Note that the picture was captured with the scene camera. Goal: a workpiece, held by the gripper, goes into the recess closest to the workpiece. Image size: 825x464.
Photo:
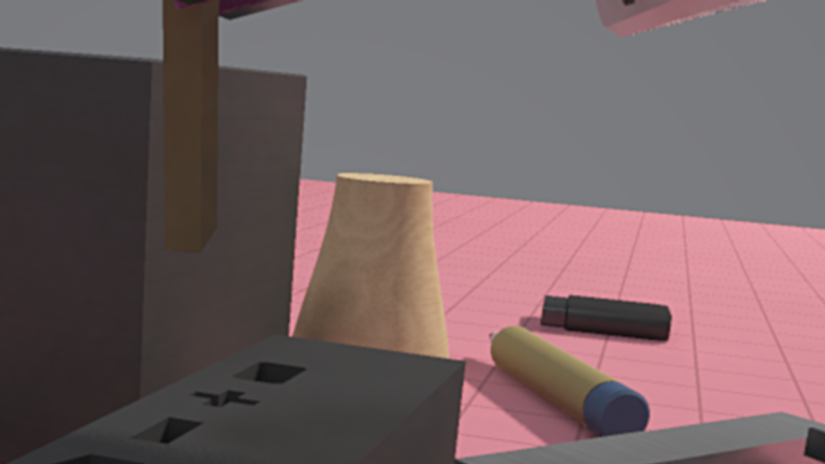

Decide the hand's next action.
Swing the workpiece's top 2.6° to the right and 9.1° away from the viewer, pivoting on its tip. Roll it 12.6° clockwise, as seen from its top. Move the workpiece 2.4 mm to the left and 0.9 mm toward the viewer. Then guide it straight in.

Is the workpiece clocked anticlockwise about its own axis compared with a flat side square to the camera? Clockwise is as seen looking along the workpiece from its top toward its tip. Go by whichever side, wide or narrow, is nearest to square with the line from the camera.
No

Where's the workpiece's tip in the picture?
(191, 239)

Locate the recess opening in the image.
(168, 430)

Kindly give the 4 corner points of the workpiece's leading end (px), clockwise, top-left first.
(183, 226), (217, 228), (201, 253), (164, 250)

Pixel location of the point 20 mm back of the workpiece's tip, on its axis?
(191, 113)

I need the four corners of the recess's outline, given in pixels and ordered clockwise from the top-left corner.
(129, 438), (169, 416), (204, 422), (167, 444)

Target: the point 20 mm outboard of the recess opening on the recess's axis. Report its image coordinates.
(173, 311)

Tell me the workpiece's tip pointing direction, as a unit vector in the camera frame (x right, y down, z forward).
[-0.04, 0.91, 0.42]

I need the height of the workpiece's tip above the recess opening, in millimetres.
31.8

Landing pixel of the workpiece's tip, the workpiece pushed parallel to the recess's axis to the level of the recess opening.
(182, 429)

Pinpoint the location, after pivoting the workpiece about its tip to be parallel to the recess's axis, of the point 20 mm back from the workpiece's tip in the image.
(197, 111)

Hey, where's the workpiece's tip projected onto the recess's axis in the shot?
(176, 239)
